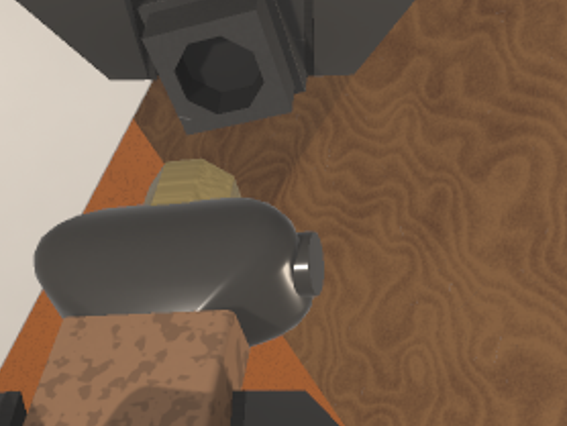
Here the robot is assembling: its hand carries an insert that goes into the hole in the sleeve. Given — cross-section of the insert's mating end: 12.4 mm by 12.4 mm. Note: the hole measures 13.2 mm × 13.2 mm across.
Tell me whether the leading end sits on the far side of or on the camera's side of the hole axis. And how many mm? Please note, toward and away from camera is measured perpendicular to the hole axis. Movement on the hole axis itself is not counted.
Camera's side, 0.1 mm
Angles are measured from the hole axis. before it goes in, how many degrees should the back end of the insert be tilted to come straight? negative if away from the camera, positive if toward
+2°
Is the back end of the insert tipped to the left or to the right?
left
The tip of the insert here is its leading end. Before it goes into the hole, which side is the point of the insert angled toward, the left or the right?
It's angled toward the right.
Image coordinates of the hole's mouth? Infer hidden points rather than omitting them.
[219, 76]
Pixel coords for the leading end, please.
[198, 193]
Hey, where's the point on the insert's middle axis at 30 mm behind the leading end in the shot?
[147, 365]
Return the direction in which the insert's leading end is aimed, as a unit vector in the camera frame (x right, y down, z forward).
[0.15, -0.80, 0.58]
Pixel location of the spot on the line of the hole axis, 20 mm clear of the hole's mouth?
[204, 159]
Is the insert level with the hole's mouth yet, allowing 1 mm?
No
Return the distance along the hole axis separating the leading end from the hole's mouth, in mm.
27.4 mm
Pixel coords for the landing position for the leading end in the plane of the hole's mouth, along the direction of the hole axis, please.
[219, 76]
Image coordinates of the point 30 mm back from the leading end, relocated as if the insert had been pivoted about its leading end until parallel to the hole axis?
[167, 363]
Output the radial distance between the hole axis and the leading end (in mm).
0.1 mm
